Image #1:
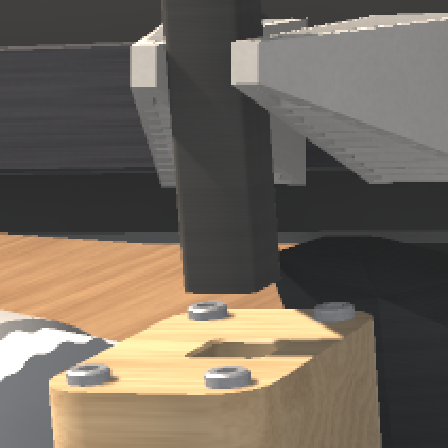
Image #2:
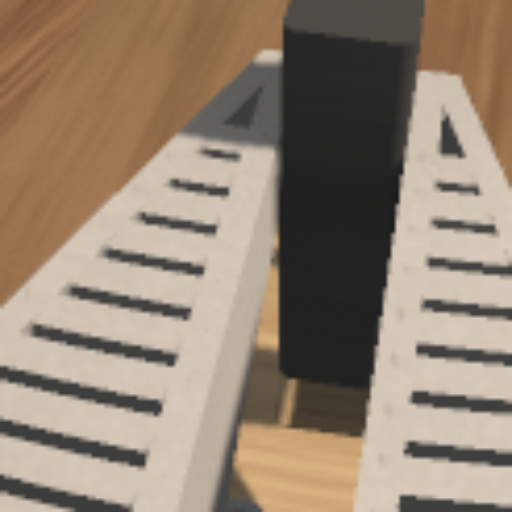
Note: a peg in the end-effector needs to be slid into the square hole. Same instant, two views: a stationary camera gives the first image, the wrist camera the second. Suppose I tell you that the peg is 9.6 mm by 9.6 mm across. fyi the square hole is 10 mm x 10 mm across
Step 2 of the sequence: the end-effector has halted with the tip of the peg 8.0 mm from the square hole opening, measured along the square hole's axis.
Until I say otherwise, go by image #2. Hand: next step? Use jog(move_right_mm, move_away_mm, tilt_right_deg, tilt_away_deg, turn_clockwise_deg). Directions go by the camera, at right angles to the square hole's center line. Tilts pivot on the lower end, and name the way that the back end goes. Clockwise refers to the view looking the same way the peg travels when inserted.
jog(0.0, 0.0, 0, 0, 0)
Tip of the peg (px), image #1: (233, 285)
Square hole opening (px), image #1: (238, 348)
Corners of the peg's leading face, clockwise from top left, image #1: (181, 293), (212, 277), (283, 277), (254, 293)
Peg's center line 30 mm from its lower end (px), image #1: (214, 42)
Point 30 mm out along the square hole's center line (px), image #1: (219, 107)
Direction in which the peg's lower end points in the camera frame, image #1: [0.06, 0.98, 0.21]
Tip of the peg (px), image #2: (335, 345)
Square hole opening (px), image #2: (332, 391)
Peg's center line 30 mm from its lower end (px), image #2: (349, 113)
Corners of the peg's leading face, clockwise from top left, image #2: (294, 301), (389, 315), (379, 391), (277, 376)
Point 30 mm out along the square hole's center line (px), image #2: (345, 185)
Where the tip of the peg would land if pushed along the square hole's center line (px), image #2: (332, 391)
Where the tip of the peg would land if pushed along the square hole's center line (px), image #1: (238, 348)
